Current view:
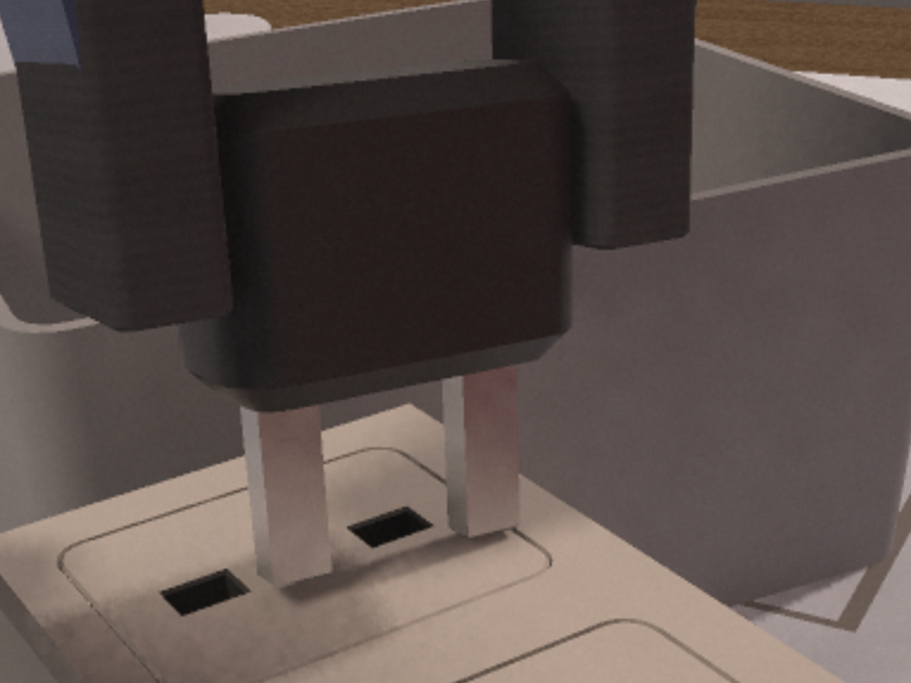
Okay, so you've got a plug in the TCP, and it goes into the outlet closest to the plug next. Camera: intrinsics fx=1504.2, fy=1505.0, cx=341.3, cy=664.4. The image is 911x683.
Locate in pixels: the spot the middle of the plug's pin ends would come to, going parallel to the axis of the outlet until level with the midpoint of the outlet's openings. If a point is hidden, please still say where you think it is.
(392, 565)
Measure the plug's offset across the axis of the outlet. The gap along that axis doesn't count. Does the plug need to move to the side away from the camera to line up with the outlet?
Yes
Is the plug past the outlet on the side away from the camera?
No
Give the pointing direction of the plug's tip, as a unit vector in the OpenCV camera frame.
[0.07, 0.91, 0.42]
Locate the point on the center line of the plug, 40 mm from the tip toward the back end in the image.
(367, 138)
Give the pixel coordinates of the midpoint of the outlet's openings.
(299, 558)
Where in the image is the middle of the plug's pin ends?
(392, 553)
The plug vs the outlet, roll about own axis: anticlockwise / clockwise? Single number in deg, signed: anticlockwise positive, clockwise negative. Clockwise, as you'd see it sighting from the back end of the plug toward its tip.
-2.6
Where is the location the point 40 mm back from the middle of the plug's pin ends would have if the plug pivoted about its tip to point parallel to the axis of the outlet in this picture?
(373, 155)
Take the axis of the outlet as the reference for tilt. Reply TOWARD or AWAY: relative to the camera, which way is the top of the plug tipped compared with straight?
AWAY
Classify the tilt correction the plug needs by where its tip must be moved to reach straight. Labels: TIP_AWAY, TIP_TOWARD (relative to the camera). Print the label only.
TIP_AWAY
